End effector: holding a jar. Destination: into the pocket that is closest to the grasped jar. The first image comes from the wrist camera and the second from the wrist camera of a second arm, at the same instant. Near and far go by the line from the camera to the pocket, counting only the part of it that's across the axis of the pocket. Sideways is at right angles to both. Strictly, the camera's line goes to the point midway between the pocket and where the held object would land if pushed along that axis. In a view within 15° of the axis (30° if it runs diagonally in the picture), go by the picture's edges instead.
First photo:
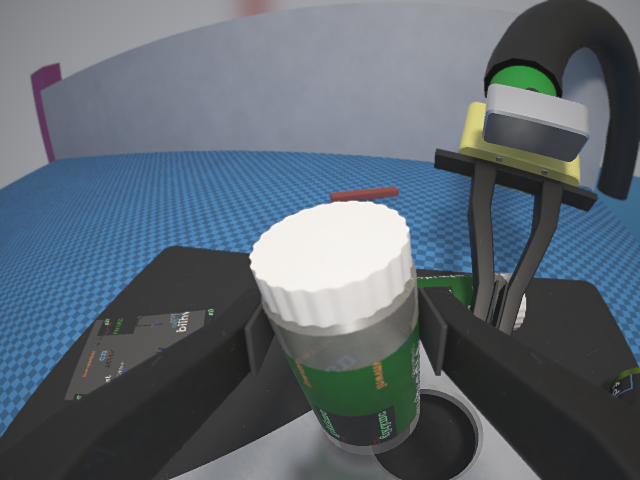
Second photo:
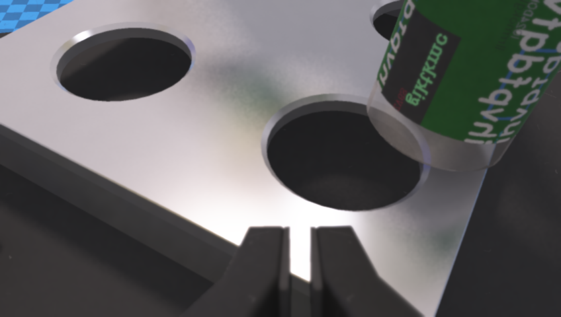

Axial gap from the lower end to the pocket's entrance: 7.5 mm
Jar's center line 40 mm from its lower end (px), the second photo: (485, 21)
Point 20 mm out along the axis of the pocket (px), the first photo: (434, 412)
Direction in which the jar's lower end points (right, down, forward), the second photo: [-0.19, 0.74, 0.64]

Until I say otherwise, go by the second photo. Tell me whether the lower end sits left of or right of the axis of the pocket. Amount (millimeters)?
Right, 27.3 mm
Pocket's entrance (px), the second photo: (345, 145)
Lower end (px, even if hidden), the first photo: (370, 411)
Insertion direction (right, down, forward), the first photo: [0.03, 0.85, 0.52]
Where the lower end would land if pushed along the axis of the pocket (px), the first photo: (369, 418)

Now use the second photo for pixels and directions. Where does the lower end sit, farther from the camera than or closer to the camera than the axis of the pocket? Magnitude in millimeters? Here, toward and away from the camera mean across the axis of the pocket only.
Farther, 11.5 mm

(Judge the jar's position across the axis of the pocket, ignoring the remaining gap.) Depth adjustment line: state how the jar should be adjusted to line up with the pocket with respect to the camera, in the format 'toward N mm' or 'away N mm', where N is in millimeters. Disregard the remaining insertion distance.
toward 11.5 mm
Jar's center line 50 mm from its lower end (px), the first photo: (354, 349)
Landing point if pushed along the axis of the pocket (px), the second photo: (426, 143)
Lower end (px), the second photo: (432, 127)

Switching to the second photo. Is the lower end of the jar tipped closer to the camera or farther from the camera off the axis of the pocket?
Closer
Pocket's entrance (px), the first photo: (426, 431)
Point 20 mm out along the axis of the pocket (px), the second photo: (353, 100)

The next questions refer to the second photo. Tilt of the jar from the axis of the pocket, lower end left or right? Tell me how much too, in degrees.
Left, 7°

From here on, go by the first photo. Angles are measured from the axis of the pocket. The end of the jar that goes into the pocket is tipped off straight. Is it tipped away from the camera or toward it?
away
